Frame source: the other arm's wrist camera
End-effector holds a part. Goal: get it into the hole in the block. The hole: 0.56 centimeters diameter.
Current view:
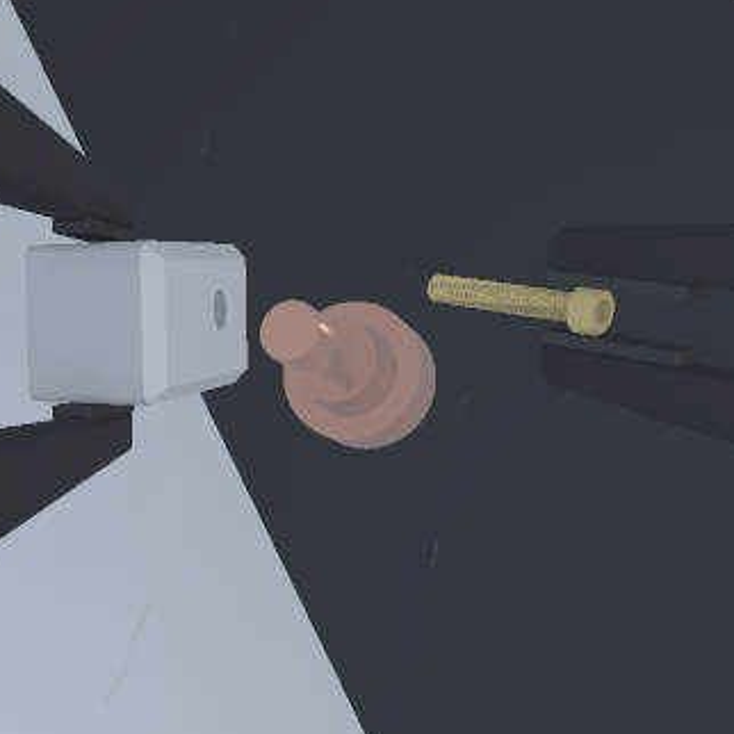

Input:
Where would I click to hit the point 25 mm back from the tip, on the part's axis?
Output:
(598, 311)
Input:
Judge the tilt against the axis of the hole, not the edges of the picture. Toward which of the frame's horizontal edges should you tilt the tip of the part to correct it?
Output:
Toward the bottom edge
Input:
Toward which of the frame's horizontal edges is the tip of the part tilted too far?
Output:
Toward the top edge
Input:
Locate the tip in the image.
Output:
(435, 287)
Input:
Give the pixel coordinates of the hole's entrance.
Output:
(222, 309)
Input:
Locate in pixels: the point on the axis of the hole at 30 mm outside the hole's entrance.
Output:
(442, 308)
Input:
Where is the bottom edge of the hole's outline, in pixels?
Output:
(222, 329)
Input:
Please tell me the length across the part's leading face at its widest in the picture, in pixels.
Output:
27 px
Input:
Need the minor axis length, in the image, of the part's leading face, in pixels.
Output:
16 px
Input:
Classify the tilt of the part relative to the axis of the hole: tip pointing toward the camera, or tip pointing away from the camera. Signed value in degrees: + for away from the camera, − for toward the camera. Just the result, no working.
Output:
26
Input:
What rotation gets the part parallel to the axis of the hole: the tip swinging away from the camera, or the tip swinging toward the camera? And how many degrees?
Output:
toward, 26°
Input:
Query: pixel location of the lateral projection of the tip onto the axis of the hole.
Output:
(407, 308)
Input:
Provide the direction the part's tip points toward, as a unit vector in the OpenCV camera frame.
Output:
[-0.61, -0.16, 0.78]
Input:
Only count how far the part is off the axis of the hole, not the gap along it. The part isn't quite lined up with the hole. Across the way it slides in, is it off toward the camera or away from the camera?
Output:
away
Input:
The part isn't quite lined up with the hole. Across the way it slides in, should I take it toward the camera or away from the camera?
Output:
toward
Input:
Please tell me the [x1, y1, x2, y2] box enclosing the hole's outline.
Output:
[215, 289, 229, 329]
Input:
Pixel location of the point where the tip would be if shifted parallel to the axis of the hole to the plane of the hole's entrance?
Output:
(266, 290)
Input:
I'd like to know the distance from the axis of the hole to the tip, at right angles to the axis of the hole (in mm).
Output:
18 mm
